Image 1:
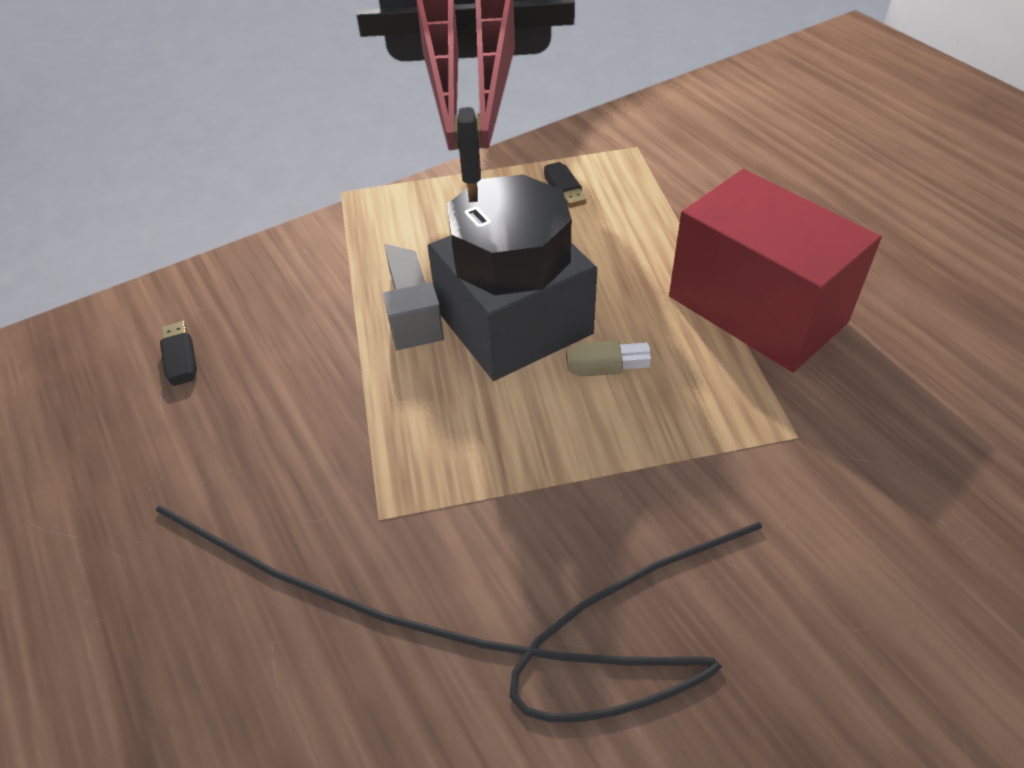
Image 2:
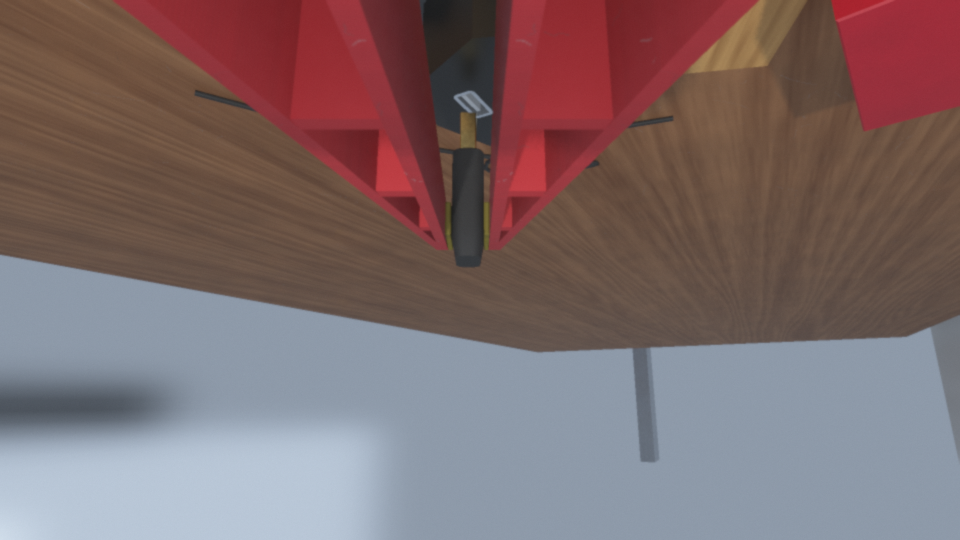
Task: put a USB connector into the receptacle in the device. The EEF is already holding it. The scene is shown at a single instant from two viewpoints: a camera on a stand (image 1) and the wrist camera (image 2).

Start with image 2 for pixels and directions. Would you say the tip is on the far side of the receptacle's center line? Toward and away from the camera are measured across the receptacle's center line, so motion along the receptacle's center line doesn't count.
No
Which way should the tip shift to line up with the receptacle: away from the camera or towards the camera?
Away
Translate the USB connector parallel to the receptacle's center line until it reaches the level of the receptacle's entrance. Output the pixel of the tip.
(468, 95)
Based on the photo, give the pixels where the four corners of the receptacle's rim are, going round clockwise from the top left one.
(456, 97), (470, 92), (489, 112), (476, 116)
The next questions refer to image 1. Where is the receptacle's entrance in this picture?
(477, 216)
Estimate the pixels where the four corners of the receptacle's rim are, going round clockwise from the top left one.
(467, 211), (475, 208), (488, 221), (479, 225)
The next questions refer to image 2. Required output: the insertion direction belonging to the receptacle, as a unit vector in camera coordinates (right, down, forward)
[0.00, -0.97, 0.24]
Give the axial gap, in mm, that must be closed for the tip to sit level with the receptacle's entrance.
9.0 mm
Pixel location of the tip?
(468, 122)
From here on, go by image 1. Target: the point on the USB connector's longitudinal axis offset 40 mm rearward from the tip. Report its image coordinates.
(466, 120)
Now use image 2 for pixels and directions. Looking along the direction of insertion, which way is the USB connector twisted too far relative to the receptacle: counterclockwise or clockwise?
clockwise
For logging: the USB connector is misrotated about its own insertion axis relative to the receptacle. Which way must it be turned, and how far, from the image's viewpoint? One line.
counterclockwise 29 degrees
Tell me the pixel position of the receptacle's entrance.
(473, 104)
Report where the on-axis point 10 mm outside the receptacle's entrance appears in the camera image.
(473, 134)
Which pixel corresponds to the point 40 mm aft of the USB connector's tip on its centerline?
(468, 252)
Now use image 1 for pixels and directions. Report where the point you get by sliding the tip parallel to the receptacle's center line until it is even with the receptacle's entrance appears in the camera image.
(474, 210)
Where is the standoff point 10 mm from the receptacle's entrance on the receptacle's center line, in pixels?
(476, 199)
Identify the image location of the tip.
(473, 195)
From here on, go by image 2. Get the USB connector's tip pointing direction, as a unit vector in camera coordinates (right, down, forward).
[0.00, -0.97, 0.24]
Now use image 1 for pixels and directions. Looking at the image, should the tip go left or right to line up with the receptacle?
Right
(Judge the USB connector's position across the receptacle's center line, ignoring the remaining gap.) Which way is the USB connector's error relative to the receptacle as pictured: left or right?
Left
